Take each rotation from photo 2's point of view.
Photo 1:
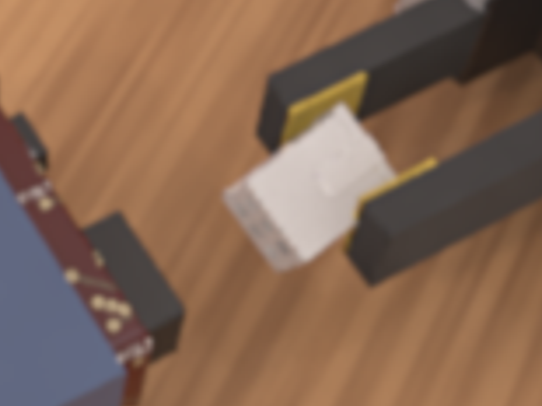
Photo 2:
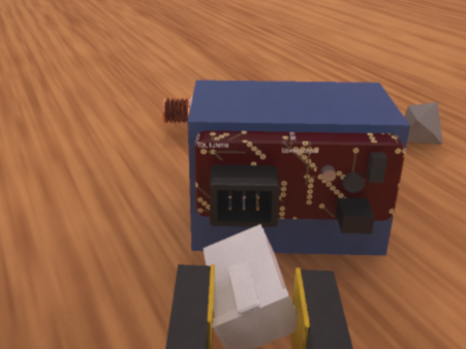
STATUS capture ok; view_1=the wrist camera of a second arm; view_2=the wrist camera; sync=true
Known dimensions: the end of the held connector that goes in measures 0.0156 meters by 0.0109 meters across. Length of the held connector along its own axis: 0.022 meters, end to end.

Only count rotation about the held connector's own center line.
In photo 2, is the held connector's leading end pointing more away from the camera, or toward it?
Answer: away
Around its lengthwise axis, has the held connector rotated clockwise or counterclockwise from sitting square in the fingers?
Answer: counterclockwise
